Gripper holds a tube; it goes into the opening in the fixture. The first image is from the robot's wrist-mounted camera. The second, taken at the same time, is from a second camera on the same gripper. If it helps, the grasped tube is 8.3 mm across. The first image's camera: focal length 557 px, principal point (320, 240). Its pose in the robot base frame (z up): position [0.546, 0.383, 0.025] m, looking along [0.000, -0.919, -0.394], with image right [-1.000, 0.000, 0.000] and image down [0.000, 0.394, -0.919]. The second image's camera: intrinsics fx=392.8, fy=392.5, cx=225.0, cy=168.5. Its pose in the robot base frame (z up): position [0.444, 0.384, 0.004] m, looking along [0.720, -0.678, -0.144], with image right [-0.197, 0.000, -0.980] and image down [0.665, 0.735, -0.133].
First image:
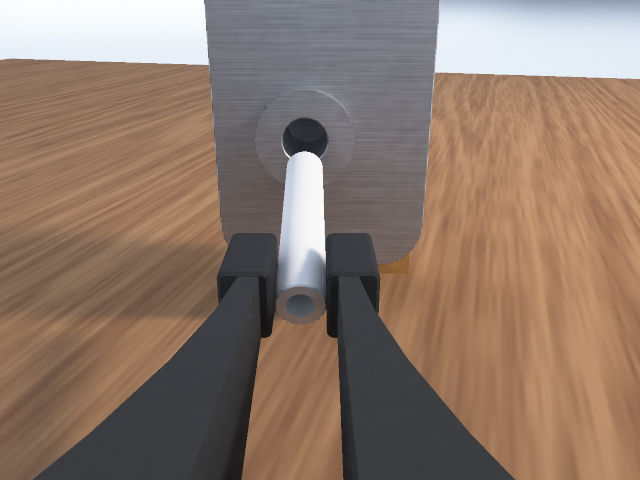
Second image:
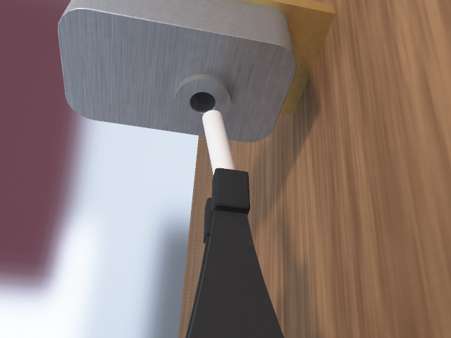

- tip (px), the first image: (304, 168)
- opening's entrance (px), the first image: (305, 141)
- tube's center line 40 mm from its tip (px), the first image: (301, 269)
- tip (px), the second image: (212, 117)
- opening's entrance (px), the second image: (202, 103)
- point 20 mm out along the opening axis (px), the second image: (200, 134)
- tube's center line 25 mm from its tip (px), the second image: (221, 161)
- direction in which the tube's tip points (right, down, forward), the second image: [-0.17, -0.74, 0.65]
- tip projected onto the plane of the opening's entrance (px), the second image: (212, 104)
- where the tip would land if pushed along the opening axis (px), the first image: (305, 158)
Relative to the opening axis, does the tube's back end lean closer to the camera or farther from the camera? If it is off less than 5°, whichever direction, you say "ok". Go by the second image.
ok
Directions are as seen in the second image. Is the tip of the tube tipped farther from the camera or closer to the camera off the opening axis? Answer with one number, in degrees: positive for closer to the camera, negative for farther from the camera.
0.7
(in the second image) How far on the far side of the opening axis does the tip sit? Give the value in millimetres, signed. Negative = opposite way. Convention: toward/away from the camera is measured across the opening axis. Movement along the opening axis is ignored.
0.4
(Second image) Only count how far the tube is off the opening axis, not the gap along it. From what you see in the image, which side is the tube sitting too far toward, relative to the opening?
The right
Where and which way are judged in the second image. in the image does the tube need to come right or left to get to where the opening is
left
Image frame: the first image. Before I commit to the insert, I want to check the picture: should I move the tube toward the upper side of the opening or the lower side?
Move it toward the upper side in the picture.
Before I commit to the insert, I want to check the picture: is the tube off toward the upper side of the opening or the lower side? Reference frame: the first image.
It's off toward the lower side in the picture.
